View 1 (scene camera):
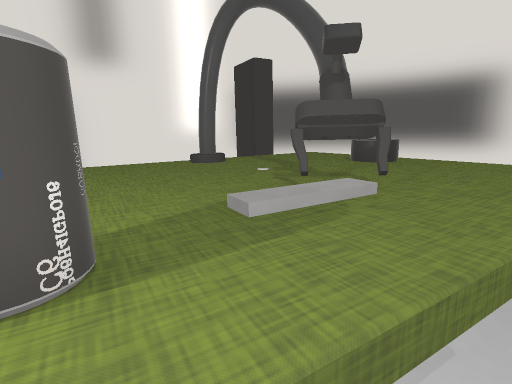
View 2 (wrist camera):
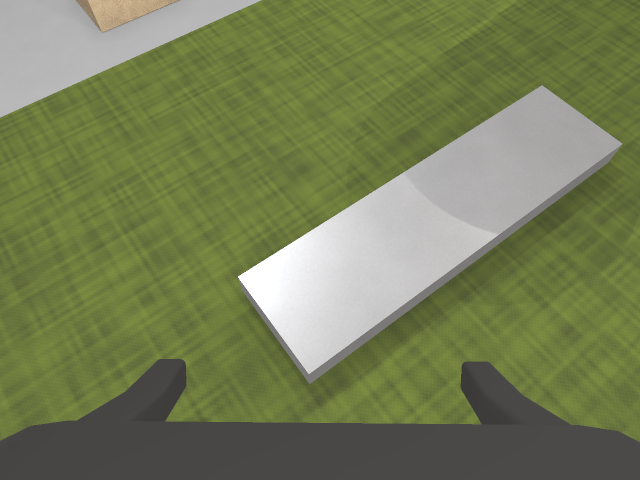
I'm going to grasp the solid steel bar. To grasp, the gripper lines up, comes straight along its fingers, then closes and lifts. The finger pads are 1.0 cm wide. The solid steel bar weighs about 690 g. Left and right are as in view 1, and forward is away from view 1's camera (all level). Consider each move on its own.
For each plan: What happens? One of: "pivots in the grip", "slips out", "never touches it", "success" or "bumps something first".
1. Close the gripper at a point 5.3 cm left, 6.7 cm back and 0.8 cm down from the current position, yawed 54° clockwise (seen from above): success
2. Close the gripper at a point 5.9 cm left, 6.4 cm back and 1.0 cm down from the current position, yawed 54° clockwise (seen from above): success
